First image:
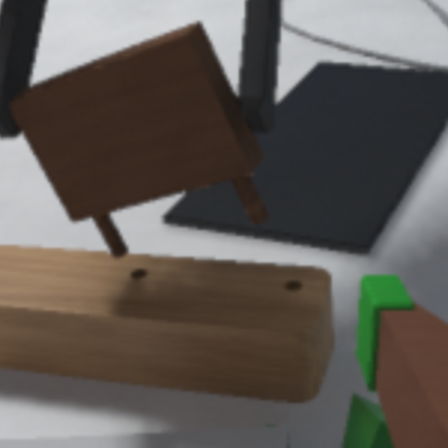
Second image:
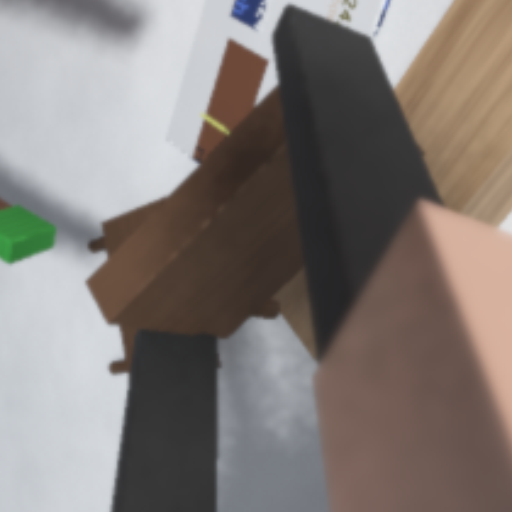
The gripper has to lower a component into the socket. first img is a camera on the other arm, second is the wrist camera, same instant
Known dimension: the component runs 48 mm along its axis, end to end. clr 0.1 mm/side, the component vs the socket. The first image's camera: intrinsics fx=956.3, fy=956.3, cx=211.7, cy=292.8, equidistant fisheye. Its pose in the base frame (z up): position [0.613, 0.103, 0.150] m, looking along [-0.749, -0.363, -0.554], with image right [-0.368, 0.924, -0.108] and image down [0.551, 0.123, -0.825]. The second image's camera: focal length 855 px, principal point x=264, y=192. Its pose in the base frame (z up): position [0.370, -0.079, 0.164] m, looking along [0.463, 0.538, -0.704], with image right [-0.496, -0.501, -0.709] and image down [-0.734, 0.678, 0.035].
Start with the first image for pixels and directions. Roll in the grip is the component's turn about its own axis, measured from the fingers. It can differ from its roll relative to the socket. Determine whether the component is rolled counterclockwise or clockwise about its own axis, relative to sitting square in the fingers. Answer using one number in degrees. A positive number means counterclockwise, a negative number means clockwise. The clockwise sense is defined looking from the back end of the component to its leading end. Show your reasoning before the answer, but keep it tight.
Across its leading end, its midline runs from x=115, y=256 to x=269, y=219
Square in the fingers, that would run from x=110, y=263 to x=272, y=211
So it's rolled about 9° clockwise
Answer: -9
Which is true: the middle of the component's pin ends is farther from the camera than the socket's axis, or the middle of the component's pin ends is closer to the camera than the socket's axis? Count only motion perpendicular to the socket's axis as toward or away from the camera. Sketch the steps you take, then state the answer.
The first image: leading end at x=188, y=238, socket at x=214, y=279
The second image: leading end at x=342, y=244, socket at x=370, y=259
Let g be the gap along the axis, d the offset away from the first image's camera, and s the offset to the right in the first image
s ≈ -5.0 mm
In the first image it looks 10.7 mm out along the axis: 0.84 g + 0.54 d + 0.01 s = 10.7
In the second image it looks 5.0 mm out along the axis: 0.62 g - 0.67 d + 0.4 s = 5.0
Solving: g = 12.2 mm, d = 0.9 mm
Answer: Farther
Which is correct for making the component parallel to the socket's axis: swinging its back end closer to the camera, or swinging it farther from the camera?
Closer
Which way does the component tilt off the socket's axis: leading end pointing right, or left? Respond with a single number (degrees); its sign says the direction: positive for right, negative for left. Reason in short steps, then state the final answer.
Leading end at x=188, y=238
30 mm back along its center line: x=133, y=131
If it were straight, that would be at x=172, y=125
The difference has a component of 39.8 px left
At about 4.35 px/mm, that's 39.8 / 4.35 = 9.1 mm
Its back end leans asin(9.1 / 30) = 18° that way, so its leading end points right
Answer: 18
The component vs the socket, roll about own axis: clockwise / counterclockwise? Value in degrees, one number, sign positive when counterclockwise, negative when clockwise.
-2
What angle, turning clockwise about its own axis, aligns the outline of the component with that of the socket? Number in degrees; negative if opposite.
-2
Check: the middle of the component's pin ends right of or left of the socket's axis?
Left
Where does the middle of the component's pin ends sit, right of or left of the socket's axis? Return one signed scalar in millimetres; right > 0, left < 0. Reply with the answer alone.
-5.0
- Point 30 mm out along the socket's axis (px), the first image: x=200, y=172
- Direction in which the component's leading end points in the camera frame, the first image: [0.41, 0.80, 0.43]
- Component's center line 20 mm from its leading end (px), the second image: x=293, y=226
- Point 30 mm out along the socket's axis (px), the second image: x=270, y=273
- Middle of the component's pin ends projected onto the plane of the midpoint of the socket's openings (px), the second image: x=380, y=239
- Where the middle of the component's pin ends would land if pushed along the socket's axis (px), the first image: x=194, y=280
